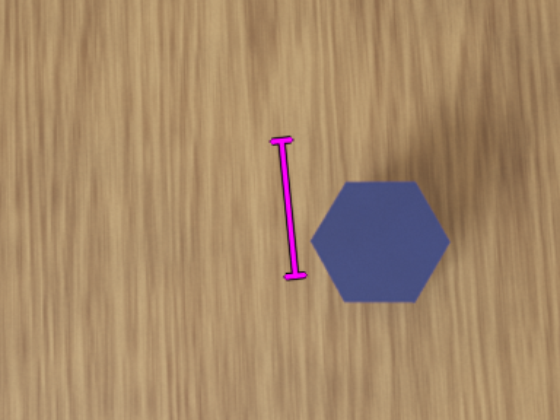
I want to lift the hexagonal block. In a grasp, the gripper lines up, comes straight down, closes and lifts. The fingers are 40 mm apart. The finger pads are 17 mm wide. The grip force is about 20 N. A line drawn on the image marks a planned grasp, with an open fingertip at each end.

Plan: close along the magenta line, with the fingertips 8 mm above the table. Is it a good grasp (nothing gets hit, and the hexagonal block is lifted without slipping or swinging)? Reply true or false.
false
